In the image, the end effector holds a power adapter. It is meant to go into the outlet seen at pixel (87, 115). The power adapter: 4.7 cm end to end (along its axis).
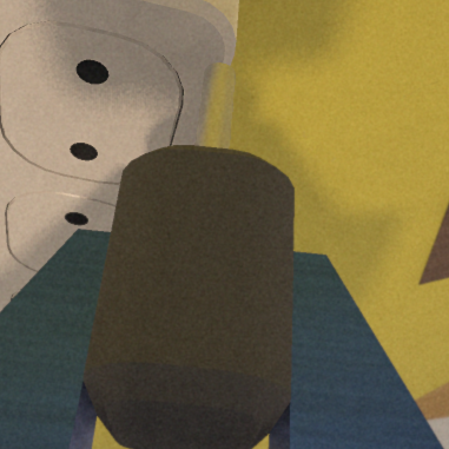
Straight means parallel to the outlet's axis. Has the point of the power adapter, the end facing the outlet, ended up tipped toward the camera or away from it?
Toward the camera
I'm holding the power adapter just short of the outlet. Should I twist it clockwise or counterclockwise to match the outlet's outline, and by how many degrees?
Clockwise, 10 degrees.
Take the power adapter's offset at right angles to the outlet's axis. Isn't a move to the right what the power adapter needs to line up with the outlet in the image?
No
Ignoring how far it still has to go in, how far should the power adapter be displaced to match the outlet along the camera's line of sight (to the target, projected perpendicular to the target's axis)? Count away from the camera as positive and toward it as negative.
+7.7 mm
